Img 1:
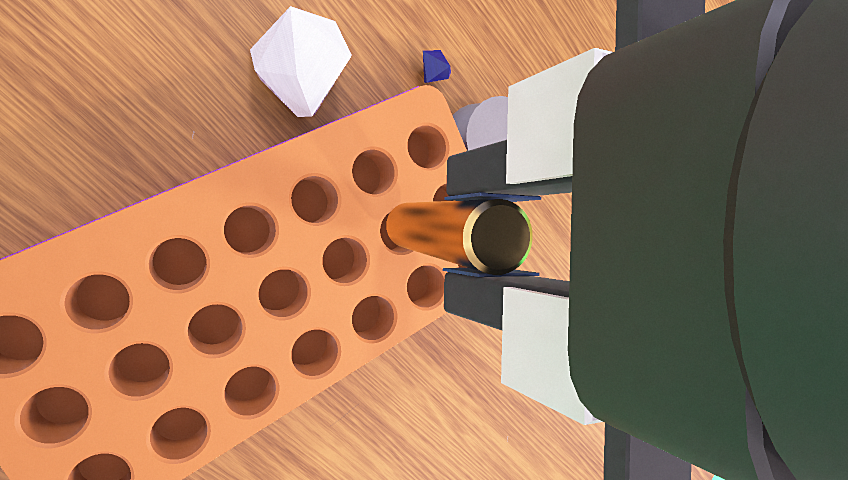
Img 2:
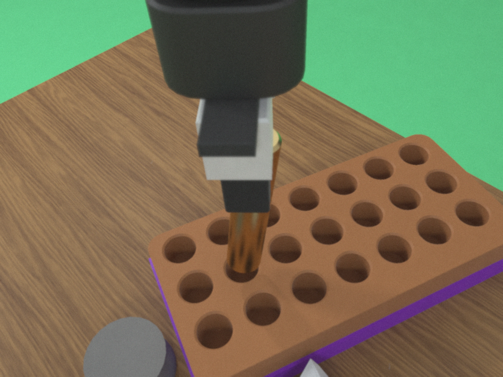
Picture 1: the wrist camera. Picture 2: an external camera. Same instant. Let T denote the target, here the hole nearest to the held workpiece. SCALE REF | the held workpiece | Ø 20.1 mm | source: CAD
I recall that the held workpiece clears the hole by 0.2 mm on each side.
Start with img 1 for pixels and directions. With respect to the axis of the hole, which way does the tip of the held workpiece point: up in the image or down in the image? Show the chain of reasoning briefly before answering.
Tip at (407, 225)
50 mm back along its center line: (443, 230)
If it were straight, that would be at (462, 224)
The difference has a component of 5.5 px down in the image
At about 2.86 px/mm, that's 5.5 / 2.86 = 1.9 mm
Its tail end leans asin(1.9 / 50) = 2° that way, so its tip points up in the image
So: up

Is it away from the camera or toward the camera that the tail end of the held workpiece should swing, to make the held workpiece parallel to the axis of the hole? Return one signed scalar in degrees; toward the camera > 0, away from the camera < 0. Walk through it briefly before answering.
Tip at (407, 225)
50 mm back along its center line: (443, 230)
If it were straight, that would be at (462, 224)
The difference has a component of 17.8 px toward the camera
At about 2.53 px/mm, that's 17.8 / 2.53 = 7.0 mm
Its tail end leans asin(7.0 / 50) = 8° that way, so its tip points away from the camera
So: -8

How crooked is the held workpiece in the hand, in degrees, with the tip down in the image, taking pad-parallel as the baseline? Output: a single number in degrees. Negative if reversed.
-2

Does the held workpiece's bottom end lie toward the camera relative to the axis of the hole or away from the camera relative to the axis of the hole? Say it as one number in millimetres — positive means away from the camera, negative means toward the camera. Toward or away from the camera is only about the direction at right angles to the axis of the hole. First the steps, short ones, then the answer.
Img 1: tip at (407, 225), hole at (401, 230)
Img 2: tip at (243, 259), hole at (241, 266)
Let g be the gap along the axis, d the offset away from img 1's camera, and s the offset downward in img 1
s ≈ -2.5 mm
In img 1 it looks 2.6 mm out along the axis: 0.38 g + 0.93 d + 0.01 s = 2.6
In img 2 it looks 3.8 mm out along the axis: 0.51 g + 0.14 d + 0.85 s = 3.8
Solving: g = 12.2 mm, d = -2.2 mm
So: -2.2
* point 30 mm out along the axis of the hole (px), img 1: (428, 231)
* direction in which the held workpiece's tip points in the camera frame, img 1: [-0.28, -0.06, 0.96]
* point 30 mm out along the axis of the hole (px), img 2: (237, 239)
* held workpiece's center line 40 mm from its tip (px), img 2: (249, 217)
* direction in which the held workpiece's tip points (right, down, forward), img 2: [-0.08, 0.67, 0.74]
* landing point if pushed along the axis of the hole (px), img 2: (245, 270)
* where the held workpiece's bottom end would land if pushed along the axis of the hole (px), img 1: (397, 225)
